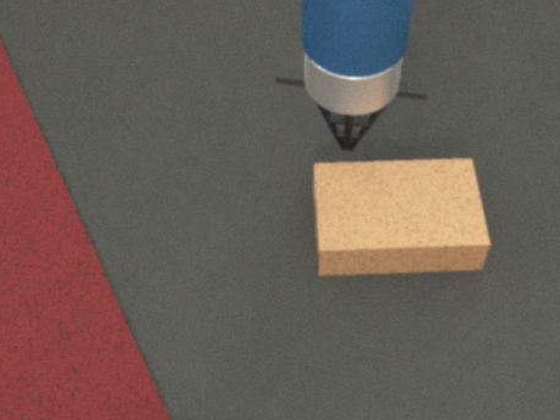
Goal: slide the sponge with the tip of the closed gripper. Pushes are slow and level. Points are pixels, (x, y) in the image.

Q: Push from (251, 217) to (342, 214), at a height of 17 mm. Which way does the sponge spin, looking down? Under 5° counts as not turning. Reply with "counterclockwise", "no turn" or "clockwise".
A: no turn
